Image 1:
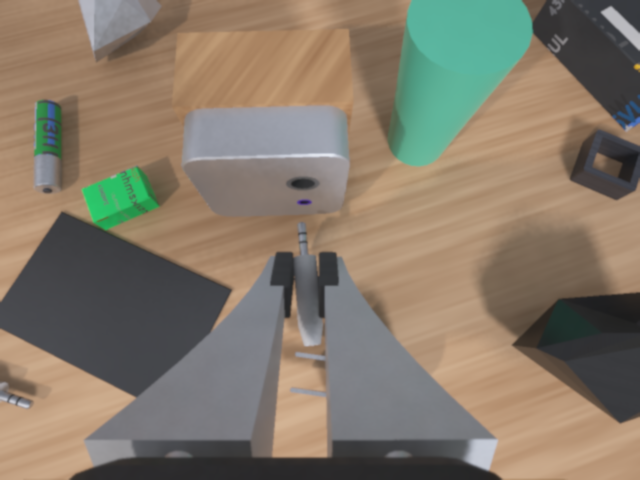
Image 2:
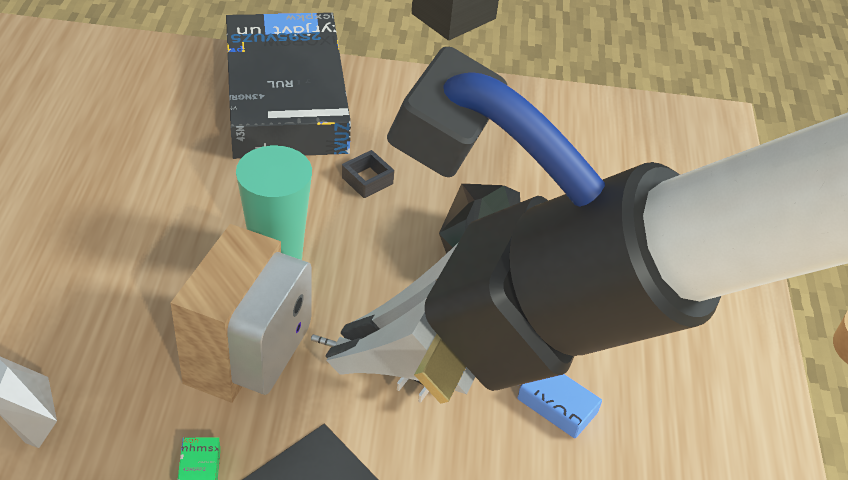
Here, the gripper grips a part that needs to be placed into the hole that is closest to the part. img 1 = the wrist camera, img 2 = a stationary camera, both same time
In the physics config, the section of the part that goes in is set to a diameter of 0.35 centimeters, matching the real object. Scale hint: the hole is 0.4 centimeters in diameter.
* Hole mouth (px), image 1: [304, 202]
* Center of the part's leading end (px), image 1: [301, 223]
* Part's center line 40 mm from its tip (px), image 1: [310, 326]
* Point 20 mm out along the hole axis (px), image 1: [305, 251]
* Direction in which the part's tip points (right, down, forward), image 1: [-0.10, -0.96, 0.27]
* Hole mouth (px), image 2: [298, 327]
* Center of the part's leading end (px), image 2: [311, 337]
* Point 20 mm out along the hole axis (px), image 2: [334, 340]
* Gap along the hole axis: 8 mm
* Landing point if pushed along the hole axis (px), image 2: [297, 331]
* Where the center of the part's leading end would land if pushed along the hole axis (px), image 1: [301, 204]
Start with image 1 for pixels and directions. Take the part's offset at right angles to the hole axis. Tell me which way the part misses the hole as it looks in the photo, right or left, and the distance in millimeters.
Left, 1 millimeter
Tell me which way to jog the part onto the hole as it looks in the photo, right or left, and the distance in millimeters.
Right, 1 millimeter
